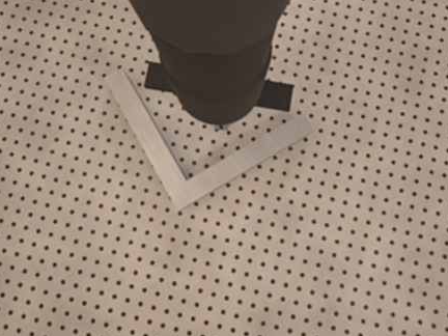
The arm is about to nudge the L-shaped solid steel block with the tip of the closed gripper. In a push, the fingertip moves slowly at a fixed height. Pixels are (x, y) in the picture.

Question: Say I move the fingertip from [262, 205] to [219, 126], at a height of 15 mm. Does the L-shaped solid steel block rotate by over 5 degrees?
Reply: Yes.

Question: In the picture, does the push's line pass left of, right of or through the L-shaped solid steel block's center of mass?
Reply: Right of it

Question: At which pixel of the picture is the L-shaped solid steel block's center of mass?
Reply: [197, 147]
